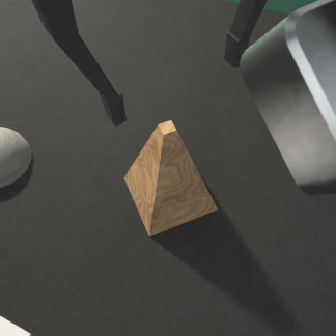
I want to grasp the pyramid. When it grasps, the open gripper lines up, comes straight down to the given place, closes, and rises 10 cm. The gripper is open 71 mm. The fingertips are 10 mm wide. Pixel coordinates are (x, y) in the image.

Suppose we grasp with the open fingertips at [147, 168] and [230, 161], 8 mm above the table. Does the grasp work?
No
